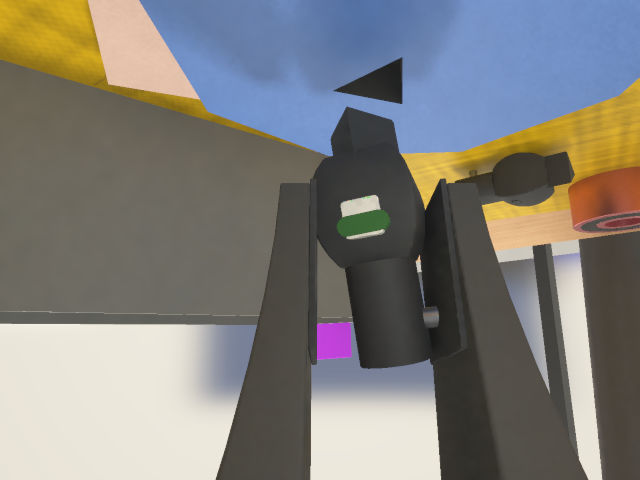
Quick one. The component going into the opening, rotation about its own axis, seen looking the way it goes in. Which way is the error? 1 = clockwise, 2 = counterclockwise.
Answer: 2
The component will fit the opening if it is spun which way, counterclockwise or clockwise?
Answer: clockwise
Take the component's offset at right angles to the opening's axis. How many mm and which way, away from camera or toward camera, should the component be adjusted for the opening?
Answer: 1.3 mm away from the camera.
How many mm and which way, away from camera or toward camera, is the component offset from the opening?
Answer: 1.3 mm toward the camera.
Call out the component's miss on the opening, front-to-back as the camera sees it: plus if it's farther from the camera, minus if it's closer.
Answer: -1.3 mm
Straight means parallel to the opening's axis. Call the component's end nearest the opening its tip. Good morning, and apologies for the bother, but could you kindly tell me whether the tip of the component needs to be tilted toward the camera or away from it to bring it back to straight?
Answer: Away
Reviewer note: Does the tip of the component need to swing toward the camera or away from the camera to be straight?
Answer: The tip needs to swing 4° away from the camera.
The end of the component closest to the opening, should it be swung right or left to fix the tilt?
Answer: It should be swung right.
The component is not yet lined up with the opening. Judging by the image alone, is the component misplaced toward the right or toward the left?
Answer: Toward the left
